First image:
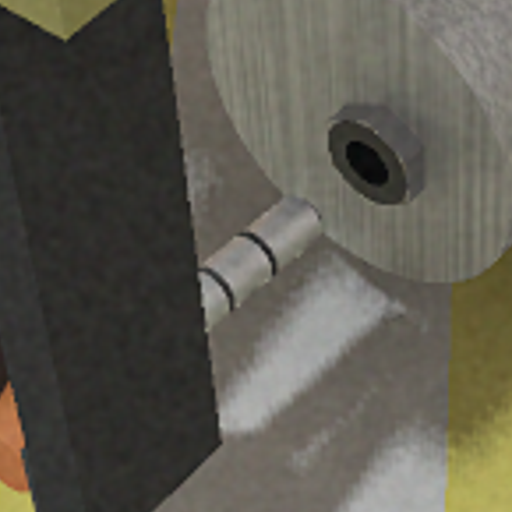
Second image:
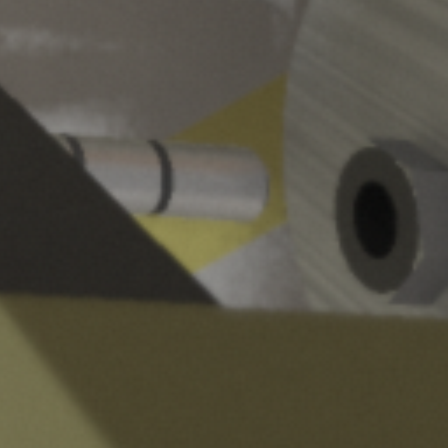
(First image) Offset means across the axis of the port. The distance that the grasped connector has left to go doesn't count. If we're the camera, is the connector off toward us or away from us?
away from us
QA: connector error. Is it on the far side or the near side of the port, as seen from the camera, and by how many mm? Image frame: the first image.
Far side, 3 mm
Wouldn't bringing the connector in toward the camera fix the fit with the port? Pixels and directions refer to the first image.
Yes
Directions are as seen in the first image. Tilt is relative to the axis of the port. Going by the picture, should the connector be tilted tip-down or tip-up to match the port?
tip-up
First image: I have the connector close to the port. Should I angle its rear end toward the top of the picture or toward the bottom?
Bottom
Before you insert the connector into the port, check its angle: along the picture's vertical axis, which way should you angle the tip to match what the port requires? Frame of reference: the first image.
Up
